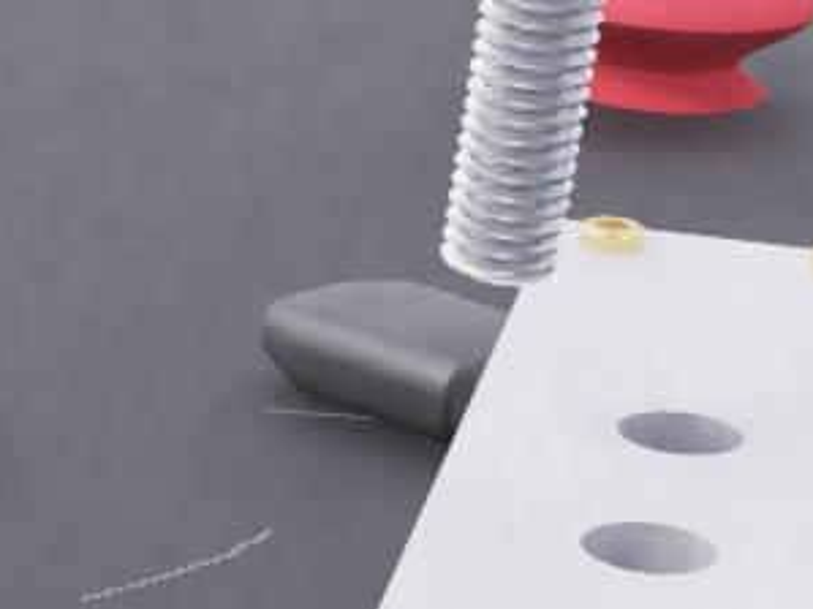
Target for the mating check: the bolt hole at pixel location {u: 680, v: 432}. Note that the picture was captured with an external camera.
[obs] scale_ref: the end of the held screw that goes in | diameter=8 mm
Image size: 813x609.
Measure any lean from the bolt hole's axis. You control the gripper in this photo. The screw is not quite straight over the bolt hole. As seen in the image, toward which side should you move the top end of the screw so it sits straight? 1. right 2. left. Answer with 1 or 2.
2

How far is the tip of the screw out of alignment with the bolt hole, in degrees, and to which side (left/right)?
5 degrees, left

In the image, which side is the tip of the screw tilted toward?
Left

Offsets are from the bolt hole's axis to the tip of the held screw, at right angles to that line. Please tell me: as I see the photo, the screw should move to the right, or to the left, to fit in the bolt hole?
To the right

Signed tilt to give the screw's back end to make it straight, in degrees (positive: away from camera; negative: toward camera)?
+4°

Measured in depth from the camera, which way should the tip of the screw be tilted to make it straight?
Toward the camera

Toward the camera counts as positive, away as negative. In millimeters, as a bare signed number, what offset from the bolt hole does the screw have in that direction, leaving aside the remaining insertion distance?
5.3
